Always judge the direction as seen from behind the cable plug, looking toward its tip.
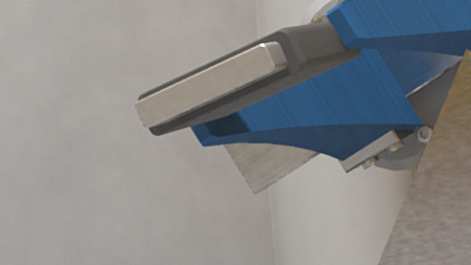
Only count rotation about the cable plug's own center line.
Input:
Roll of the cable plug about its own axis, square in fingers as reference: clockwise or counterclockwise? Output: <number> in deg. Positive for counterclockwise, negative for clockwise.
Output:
9
